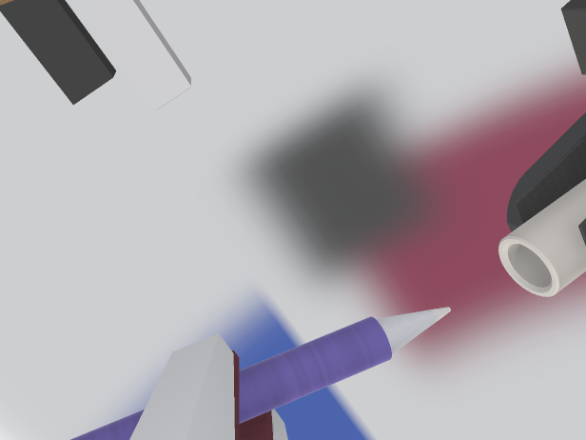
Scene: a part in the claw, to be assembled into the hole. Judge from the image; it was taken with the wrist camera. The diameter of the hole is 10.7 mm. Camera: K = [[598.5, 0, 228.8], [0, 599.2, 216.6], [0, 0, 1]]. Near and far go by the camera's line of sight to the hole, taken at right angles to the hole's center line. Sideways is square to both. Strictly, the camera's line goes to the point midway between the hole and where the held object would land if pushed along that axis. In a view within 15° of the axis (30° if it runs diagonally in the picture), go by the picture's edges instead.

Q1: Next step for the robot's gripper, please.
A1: Tilt the part's rear end 12 deg down in the image, pivoting on its leading end. Move the part 2 mm down in the image and 3 mm away from the camera. Then guide it straight in.
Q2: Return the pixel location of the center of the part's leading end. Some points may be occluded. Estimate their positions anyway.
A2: [449, 308]
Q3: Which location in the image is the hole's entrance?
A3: [526, 267]
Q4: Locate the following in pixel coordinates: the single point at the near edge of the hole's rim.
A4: [537, 259]
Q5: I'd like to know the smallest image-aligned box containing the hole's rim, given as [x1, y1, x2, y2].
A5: [505, 245, 548, 289]
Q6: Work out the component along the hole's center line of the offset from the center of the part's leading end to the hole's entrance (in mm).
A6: 20 mm
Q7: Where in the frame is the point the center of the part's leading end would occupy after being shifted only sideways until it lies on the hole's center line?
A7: [453, 321]
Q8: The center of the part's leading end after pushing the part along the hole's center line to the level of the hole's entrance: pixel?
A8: [523, 254]
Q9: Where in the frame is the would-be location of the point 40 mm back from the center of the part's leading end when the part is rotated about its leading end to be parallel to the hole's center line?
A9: [286, 429]
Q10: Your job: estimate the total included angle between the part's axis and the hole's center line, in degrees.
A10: 12 deg
